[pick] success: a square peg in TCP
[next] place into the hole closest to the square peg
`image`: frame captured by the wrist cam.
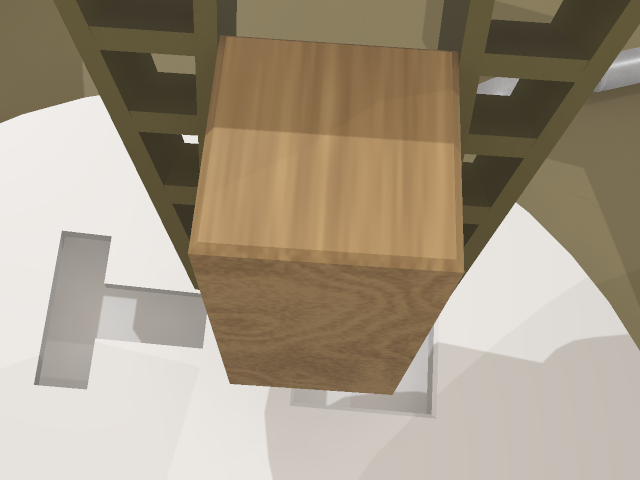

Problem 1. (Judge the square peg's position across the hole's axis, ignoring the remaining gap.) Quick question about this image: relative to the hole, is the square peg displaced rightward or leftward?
It's displaced leftward.
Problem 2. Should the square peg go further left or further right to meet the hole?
right
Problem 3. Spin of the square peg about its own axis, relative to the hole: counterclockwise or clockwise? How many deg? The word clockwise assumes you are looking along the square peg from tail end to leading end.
0°
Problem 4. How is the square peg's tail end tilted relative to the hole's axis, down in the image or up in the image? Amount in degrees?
9° up
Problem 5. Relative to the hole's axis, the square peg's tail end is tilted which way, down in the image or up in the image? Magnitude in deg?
9° up
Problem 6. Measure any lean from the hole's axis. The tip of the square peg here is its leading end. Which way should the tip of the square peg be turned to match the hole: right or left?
Left
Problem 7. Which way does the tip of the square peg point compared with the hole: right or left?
Right
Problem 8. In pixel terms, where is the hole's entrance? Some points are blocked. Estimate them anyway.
x=368, y=337
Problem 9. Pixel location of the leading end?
x=315, y=313
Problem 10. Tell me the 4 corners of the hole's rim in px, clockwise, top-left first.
x=305, y=263, x=436, y=277, x=432, y=414, x=293, y=402
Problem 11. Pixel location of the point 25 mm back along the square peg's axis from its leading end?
x=320, y=272
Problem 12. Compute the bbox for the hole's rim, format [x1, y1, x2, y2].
[293, 263, 436, 414]
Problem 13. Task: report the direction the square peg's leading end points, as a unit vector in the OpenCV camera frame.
[-0.03, 0.41, 0.91]
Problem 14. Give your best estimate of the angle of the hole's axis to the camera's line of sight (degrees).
16
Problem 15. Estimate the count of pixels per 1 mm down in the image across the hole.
3.7
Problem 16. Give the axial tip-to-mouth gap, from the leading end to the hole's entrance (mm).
30.2
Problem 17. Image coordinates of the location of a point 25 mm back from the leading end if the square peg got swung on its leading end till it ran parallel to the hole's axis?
x=337, y=291
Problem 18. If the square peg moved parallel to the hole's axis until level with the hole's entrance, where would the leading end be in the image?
x=297, y=333
